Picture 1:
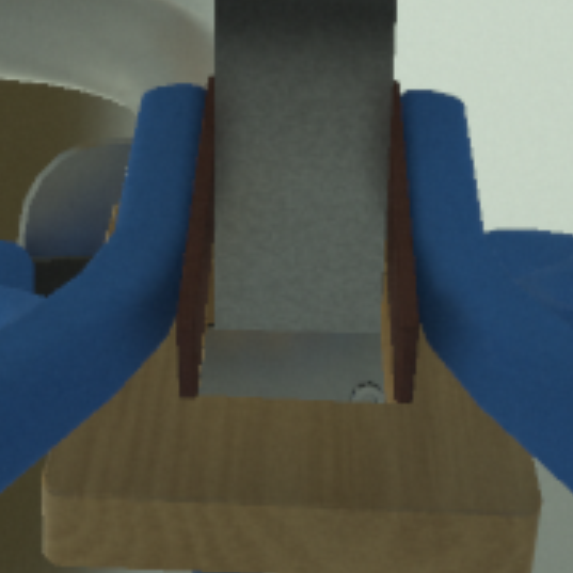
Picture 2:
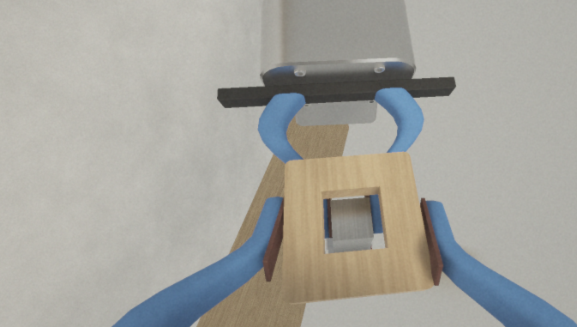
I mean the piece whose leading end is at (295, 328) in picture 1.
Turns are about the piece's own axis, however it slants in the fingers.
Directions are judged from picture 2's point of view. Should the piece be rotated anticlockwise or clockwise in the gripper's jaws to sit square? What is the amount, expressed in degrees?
6° clockwise

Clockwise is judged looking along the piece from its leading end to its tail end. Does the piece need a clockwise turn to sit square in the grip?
No

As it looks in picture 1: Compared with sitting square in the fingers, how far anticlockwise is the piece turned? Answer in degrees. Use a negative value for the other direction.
-6

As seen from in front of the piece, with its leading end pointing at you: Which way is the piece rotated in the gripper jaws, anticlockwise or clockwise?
Clockwise

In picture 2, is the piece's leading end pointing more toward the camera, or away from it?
Away
